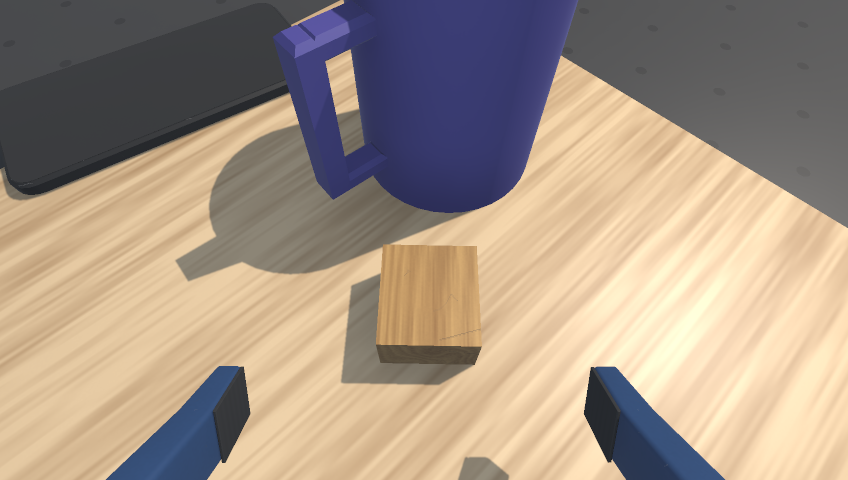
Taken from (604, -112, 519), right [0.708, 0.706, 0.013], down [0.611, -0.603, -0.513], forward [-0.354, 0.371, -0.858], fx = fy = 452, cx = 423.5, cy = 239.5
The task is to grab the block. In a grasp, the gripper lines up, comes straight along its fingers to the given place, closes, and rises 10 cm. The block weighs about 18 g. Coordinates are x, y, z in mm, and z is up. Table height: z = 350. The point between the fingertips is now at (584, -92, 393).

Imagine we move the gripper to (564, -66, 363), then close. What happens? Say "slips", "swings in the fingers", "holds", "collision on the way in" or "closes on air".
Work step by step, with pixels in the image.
Open fingertips: (302, 316) and (554, 317)
Their height above the table: 13 mm
Way in: clear.
The fingers overlap it by 16 mm from their tips.
Width at the pads: 35 mm
Once gripped, the pads press on it head-on.
Weight: about 18 g
Center of mass: (428, 304)
The pads can hold that.
Answer: holds

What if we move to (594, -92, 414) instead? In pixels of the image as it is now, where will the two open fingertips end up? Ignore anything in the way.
(240, 399) and (653, 400)

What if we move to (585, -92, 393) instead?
(249, 393) and (590, 393)

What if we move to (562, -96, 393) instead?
(192, 345) and (516, 345)

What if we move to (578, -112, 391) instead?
(171, 432) and (521, 431)
